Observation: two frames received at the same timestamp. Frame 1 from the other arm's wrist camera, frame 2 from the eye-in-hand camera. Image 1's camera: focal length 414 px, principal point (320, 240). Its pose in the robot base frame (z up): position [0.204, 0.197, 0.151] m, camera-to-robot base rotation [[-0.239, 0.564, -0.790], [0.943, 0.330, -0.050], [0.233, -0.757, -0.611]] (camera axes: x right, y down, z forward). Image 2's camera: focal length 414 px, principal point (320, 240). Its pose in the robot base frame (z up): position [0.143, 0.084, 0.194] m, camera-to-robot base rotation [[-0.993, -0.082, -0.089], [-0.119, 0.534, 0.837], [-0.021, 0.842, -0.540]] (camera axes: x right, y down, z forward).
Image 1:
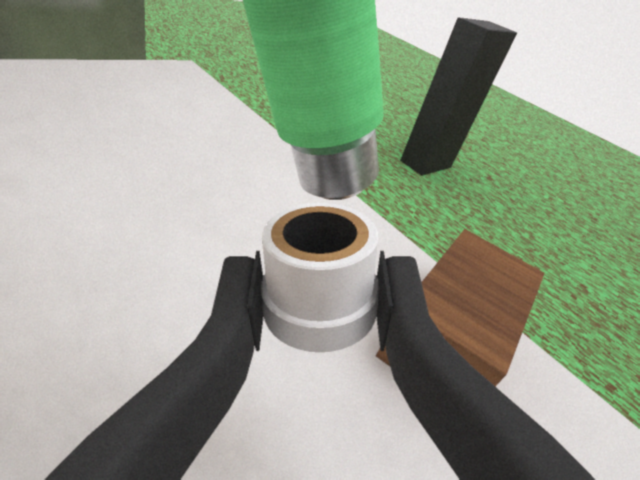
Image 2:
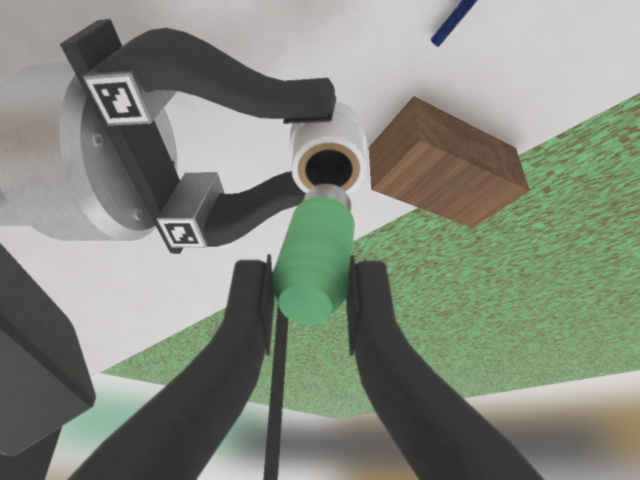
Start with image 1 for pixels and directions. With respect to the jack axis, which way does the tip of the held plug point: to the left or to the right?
right

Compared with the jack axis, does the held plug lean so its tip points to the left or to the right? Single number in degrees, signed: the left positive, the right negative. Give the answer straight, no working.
-10

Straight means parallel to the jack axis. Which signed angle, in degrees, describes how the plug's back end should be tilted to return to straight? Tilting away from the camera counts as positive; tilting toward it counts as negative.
+7°

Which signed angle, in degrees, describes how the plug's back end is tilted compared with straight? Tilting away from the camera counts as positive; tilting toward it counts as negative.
-7°

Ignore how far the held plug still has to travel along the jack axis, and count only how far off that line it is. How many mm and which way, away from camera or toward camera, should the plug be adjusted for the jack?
1.0 mm away from the camera.
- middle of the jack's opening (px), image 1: (319, 231)
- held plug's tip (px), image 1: (340, 183)
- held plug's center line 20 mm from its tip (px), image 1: (324, 87)
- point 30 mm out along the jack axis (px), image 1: (319, 94)
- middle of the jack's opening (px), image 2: (328, 170)
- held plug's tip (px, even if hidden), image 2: (327, 202)
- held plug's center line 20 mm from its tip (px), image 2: (320, 235)
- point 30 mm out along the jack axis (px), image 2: (331, 227)
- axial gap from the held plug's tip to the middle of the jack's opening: 12.6 mm
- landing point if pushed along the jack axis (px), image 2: (327, 180)
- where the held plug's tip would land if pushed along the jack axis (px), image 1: (338, 234)

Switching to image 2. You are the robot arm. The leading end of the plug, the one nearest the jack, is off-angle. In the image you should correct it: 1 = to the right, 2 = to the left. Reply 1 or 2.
2
